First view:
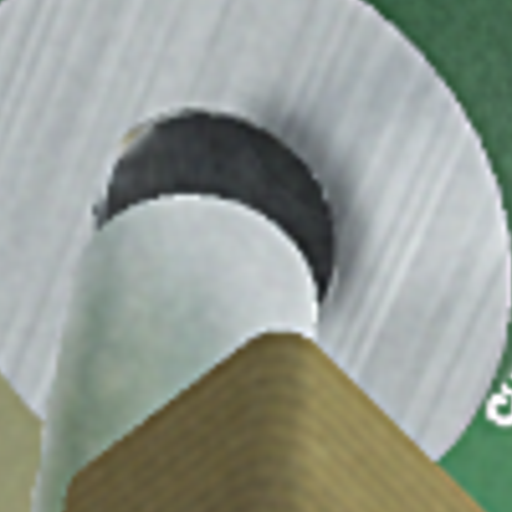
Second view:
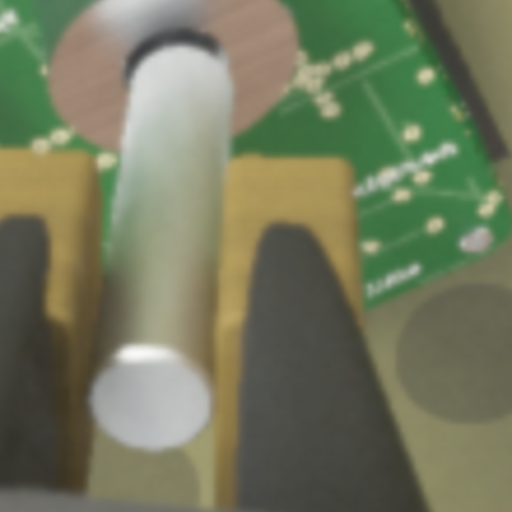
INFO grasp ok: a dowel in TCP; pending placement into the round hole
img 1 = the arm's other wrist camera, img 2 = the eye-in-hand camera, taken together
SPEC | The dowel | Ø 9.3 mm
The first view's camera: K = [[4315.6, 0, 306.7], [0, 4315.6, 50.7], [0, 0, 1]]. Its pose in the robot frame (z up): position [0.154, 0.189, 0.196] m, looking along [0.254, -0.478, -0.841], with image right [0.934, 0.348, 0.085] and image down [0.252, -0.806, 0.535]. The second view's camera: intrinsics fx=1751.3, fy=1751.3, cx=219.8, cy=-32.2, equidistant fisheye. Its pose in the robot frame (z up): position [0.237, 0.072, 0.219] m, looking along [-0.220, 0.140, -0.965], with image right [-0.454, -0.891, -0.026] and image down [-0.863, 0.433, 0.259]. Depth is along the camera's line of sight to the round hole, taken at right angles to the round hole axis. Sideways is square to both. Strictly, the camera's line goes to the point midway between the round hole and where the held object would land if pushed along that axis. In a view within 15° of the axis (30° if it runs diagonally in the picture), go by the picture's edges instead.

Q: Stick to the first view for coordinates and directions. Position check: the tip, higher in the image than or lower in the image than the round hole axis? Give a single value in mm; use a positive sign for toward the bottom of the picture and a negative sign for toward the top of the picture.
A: +1

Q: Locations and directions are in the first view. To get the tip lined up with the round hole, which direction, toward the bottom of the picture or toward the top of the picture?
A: up

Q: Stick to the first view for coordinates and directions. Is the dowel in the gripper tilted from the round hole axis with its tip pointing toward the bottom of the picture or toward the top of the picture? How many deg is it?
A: up, 18°

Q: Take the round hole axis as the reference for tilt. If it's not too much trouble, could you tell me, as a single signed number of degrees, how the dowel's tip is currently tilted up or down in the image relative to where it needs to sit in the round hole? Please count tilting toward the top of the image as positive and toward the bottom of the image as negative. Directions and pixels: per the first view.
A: +18°

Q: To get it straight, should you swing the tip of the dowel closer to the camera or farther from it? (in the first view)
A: closer

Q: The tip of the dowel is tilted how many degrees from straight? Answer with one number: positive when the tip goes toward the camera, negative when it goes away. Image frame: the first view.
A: -12°
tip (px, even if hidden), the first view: (192, 300)
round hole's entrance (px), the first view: (215, 234)
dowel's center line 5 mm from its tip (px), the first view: (185, 365)
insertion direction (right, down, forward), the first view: [0.39, -0.34, 0.86]
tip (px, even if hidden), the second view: (182, 89)
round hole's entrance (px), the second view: (174, 68)
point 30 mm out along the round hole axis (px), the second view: (240, 316)
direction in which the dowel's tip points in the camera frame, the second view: [0.03, -0.42, 0.91]
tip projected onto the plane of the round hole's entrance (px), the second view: (174, 59)
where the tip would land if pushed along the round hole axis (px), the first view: (235, 259)

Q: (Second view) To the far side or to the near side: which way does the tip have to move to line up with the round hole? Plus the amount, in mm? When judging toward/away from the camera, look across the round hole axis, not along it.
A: far side, 1 mm
